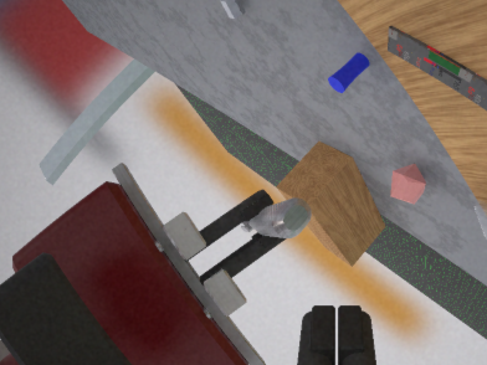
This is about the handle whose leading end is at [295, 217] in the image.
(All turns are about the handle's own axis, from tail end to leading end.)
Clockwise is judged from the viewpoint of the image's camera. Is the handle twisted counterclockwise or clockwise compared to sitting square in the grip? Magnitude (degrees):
Counterclockwise, 13.9°
